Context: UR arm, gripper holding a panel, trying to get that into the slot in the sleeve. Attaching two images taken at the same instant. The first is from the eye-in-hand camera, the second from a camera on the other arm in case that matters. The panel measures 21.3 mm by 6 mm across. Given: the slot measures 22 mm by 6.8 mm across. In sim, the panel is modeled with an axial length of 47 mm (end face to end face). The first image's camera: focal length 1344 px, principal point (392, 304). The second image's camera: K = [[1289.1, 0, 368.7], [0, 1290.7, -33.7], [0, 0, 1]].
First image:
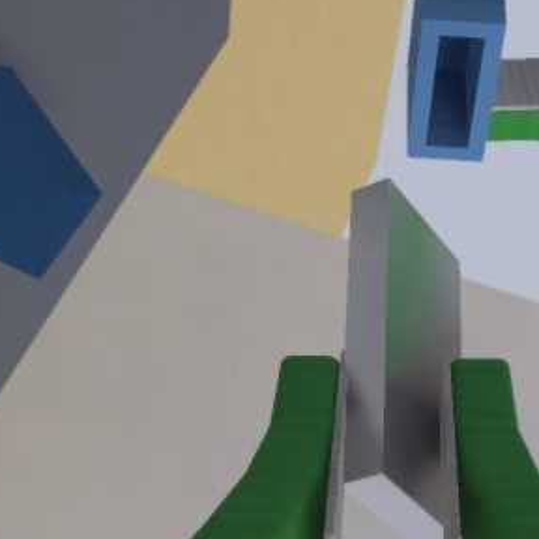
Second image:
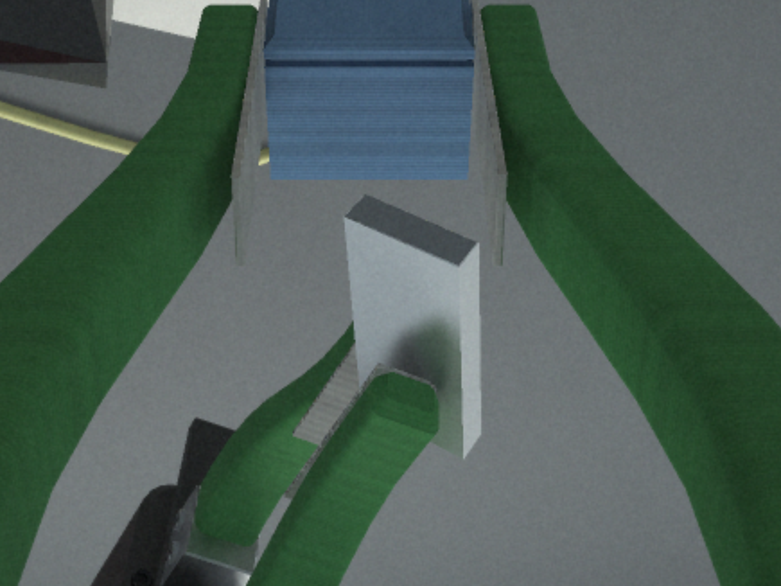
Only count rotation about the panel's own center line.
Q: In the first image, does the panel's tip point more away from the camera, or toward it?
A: away
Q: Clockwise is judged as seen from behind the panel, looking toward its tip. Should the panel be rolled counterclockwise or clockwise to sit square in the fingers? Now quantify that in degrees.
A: 30 degrees clockwise
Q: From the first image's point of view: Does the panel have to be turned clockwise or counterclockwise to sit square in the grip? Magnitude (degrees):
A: 30 degrees clockwise
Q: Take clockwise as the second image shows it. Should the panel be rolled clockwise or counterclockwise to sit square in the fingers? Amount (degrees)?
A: 30 degrees counterclockwise
